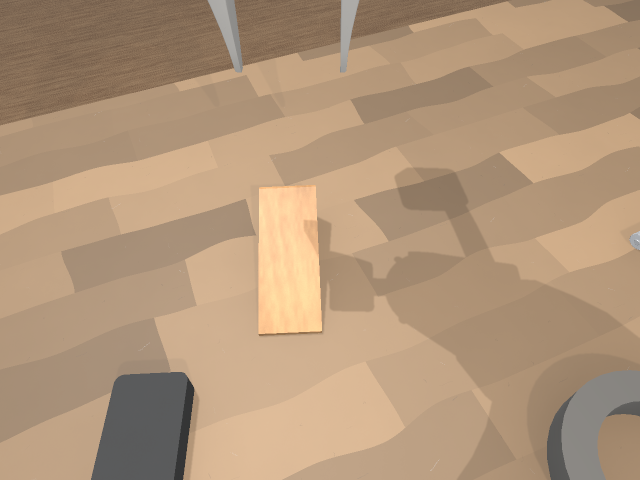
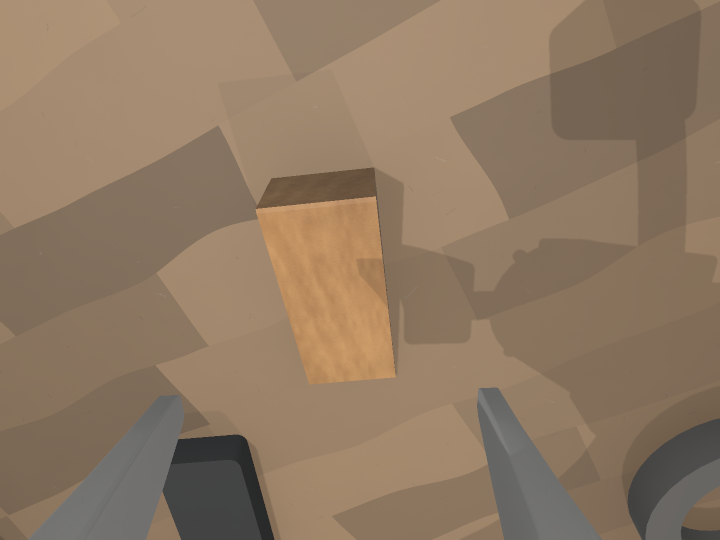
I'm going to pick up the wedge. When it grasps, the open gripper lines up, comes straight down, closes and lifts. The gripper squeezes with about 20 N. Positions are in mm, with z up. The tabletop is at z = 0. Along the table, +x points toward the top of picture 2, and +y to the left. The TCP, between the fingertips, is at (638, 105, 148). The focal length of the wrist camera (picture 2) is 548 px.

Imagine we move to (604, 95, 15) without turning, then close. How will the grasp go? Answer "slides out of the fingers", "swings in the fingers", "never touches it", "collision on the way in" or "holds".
collision on the way in

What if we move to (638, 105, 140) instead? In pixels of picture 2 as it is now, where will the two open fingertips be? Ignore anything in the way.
(193, 380) and (470, 373)

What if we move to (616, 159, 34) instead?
(141, 262) and (290, 257)

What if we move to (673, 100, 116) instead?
(221, 196) and (487, 187)
